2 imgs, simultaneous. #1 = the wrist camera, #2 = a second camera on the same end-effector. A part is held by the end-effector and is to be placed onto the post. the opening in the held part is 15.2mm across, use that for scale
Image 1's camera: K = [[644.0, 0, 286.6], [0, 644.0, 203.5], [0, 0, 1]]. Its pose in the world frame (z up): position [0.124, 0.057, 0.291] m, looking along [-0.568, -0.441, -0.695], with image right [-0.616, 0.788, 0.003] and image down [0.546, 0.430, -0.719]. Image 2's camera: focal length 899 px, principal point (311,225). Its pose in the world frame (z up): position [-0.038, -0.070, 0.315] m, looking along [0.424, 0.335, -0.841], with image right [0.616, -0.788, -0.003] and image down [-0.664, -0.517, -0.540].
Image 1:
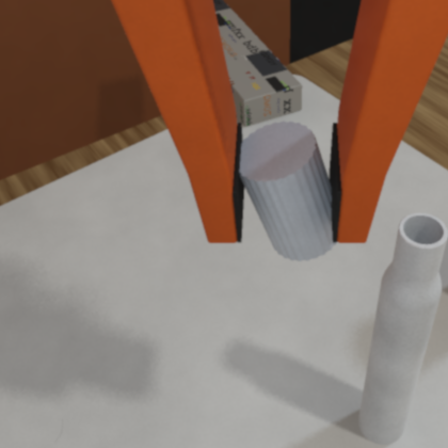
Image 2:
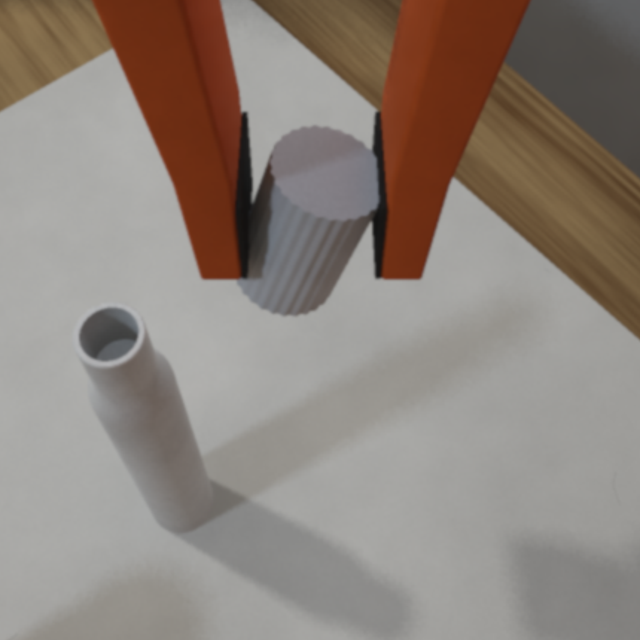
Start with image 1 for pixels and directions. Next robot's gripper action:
Tilt the part's upper end 14.6° right and 6.6° away from the camera, pivoting on its leading end. Shift the part 32.0 mm right and 15.0 mm away from the camera. Then guide it straight on.
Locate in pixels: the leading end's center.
(306,230)
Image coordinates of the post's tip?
(423,229)
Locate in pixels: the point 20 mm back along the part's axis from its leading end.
(286,181)
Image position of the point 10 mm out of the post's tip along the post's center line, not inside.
(428,204)
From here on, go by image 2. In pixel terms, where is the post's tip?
(108,333)
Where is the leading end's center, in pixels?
(283,270)
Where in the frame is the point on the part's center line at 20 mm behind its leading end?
(311,209)
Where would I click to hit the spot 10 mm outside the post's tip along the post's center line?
(98,310)
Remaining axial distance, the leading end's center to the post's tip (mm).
8.8 mm
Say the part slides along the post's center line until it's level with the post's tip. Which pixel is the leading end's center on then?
(285,292)
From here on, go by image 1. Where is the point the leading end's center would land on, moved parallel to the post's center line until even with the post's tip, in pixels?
(305,252)
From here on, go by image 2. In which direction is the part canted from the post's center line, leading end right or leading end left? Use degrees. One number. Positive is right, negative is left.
-16.0
